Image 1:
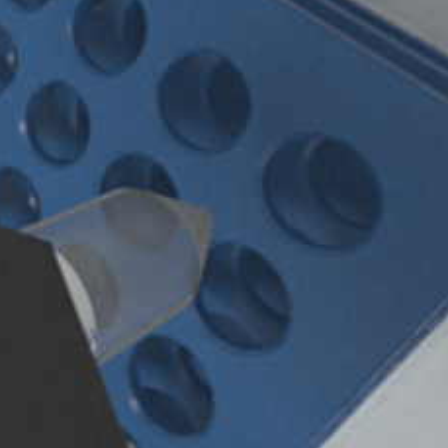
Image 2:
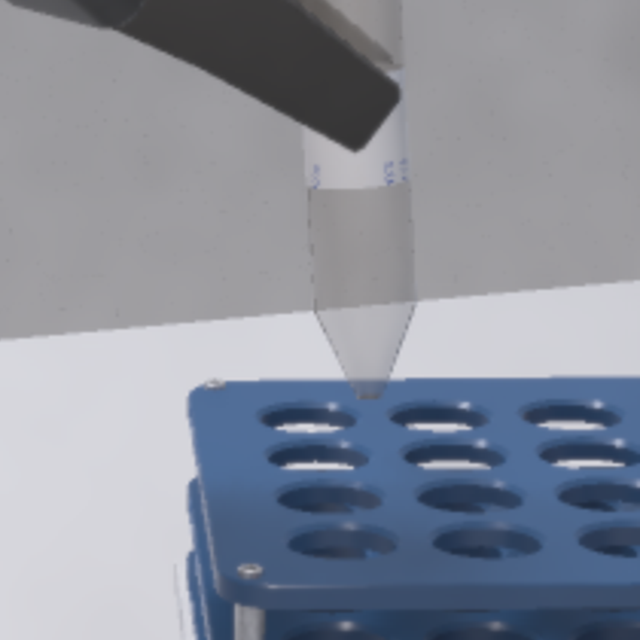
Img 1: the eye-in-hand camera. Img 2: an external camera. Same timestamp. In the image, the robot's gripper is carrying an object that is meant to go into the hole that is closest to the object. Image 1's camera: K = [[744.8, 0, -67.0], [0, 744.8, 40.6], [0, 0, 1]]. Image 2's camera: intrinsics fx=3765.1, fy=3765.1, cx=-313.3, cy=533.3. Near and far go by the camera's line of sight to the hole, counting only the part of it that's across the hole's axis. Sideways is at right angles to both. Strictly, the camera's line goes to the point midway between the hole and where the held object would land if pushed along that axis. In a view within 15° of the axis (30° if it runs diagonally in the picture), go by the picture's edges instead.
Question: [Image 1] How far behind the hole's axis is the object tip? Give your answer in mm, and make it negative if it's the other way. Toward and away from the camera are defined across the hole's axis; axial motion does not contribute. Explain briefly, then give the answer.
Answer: Image 1: tip at (199, 220), hole at (314, 193)
Image 2: tip at (369, 397), hole at (341, 540)
Let g be the gap along the axis, d the offset away from image 1's camera, and s the offset downward in image 1
s ≈ -1.5 mm
In image 1 it looks 16.2 mm out along the axis: 0.41 g + 0.91 d + 0.01 s = 16.2
In image 2 it looks 24.9 mm out along the axis: 0.95 g + 0.29 d + 0.14 s = 24.9
Solving: g = 24.3 mm, d = 6.9 mm
Answer: 6.9
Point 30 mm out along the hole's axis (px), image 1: (223, 224)
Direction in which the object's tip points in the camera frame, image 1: [0.75, -0.11, 0.66]
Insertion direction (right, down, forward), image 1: [0.76, -0.01, 0.65]
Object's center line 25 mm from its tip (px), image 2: (361, 254)
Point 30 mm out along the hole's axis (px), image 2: (345, 374)
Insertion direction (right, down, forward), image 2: [0.03, 0.95, 0.32]
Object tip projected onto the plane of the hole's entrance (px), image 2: (366, 531)
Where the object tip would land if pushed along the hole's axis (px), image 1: (273, 197)
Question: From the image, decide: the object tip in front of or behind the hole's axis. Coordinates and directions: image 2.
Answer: Behind
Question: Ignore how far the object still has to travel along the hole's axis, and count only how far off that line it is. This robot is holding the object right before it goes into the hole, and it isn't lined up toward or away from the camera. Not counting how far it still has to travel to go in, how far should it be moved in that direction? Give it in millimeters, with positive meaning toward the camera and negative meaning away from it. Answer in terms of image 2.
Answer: +5.5 mm
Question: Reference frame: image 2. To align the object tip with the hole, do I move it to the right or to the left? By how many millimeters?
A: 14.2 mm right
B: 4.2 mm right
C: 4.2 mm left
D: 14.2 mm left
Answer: C
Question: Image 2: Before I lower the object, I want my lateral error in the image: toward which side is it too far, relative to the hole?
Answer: The right.
